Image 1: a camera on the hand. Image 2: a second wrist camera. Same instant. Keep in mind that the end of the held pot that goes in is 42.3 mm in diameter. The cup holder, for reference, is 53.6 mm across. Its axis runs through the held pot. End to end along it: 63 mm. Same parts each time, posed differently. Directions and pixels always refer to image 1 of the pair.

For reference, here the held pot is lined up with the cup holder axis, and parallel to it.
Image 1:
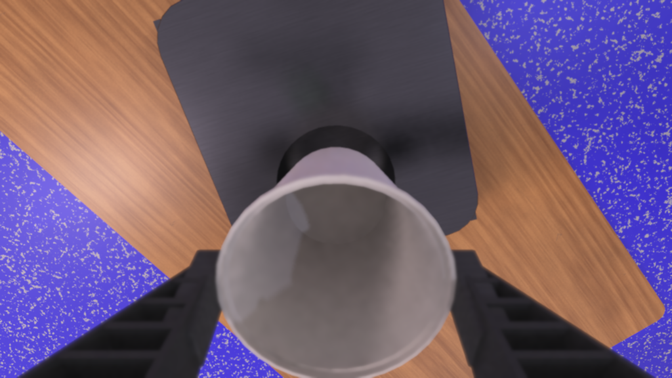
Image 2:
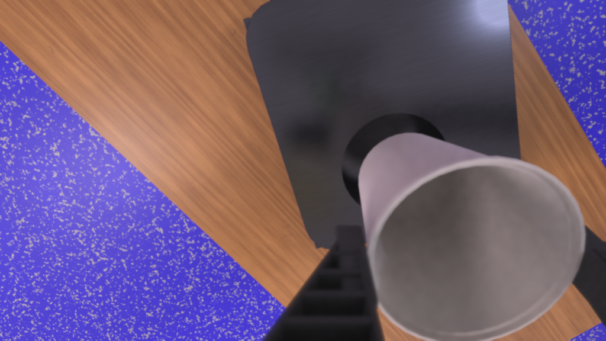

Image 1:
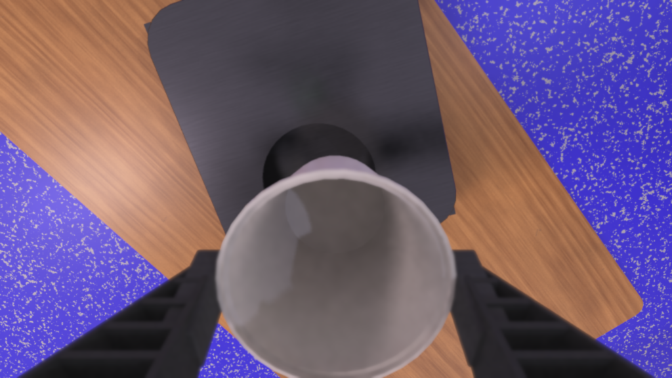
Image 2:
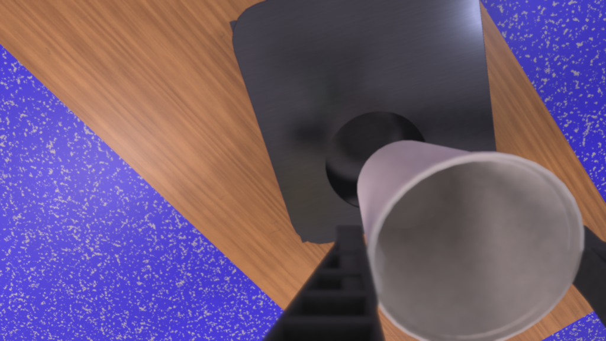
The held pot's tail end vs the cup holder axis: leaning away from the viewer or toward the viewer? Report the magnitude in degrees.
3° toward
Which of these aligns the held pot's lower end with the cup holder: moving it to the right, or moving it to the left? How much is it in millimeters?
7.6 mm left
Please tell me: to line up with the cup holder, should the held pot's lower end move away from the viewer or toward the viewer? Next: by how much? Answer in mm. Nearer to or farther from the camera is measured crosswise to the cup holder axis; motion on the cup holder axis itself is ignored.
3.0 mm toward
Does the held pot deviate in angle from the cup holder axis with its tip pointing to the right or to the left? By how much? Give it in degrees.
0°
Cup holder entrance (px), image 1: (319, 180)

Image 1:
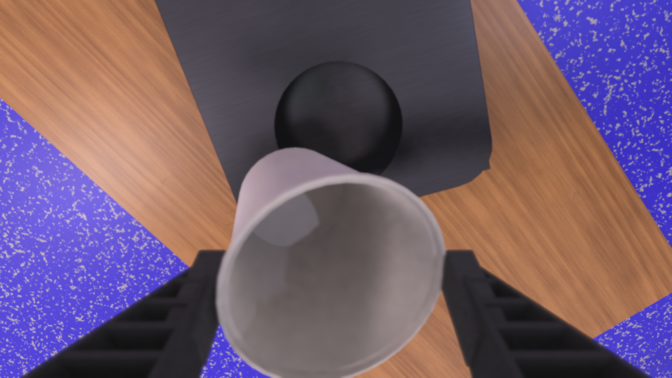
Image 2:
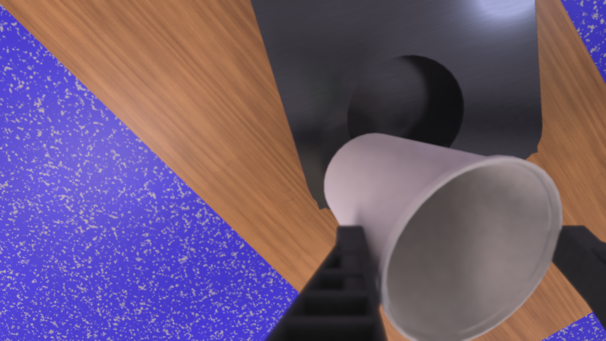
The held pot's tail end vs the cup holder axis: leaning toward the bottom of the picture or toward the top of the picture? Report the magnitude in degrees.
0°
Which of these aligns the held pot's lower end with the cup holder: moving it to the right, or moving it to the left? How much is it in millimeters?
17.9 mm right
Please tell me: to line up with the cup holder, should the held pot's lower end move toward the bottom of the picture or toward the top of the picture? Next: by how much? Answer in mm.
25.6 mm up
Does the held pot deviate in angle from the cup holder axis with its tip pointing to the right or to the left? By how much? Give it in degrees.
17° left
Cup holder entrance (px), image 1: (338, 129)

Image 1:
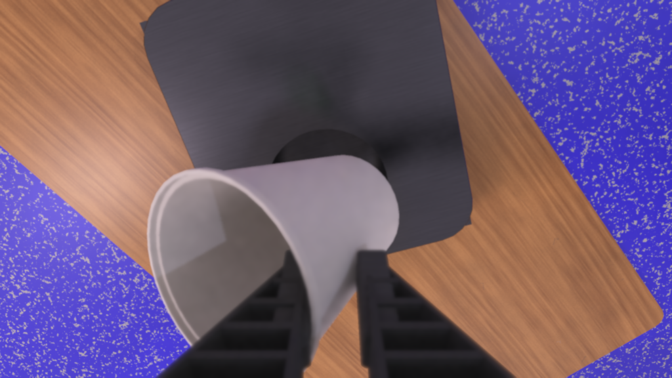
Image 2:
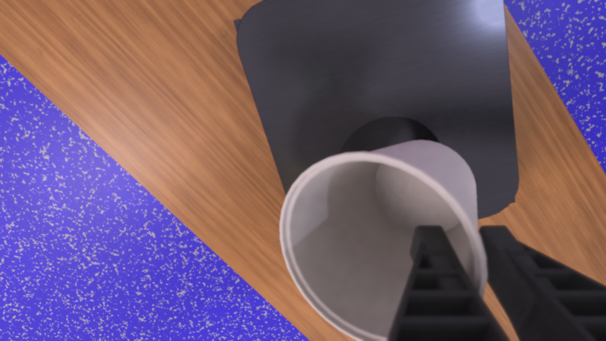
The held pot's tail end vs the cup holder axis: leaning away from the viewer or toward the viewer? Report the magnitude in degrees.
2° toward
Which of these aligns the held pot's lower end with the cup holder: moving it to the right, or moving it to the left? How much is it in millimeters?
8.2 mm left
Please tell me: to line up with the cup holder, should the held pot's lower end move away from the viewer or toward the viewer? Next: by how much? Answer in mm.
0.7 mm toward
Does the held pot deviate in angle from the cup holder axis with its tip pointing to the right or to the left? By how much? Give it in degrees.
32° right
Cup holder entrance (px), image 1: (327, 189)

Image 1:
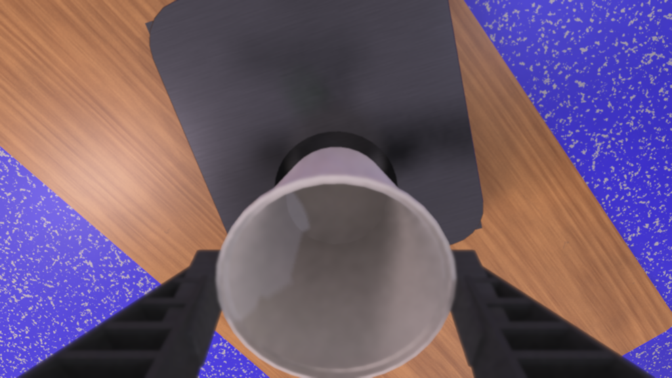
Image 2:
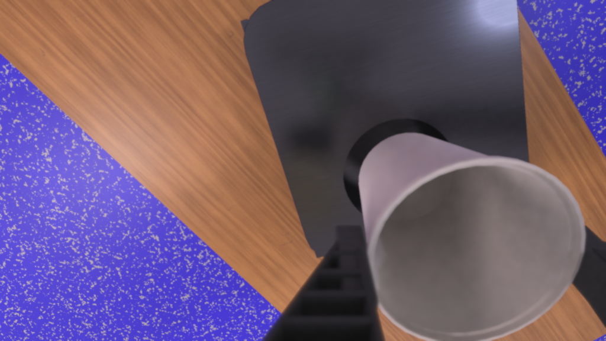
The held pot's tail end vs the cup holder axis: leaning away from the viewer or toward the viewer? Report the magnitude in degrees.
0°
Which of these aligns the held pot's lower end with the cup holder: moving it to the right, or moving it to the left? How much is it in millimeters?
0.1 mm left
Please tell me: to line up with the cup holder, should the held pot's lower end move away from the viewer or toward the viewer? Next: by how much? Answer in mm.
1.4 mm away
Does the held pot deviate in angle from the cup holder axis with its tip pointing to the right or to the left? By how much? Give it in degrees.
0°
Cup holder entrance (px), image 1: (336, 192)
